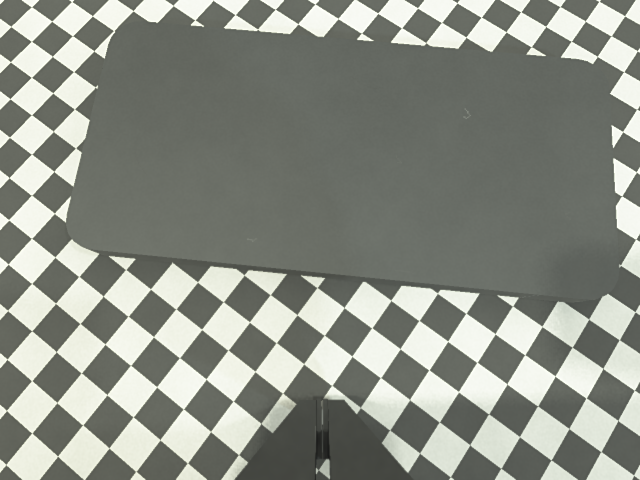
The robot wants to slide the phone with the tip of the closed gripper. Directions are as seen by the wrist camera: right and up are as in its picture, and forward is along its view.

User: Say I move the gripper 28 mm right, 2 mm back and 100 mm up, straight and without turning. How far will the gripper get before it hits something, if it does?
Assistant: All the way
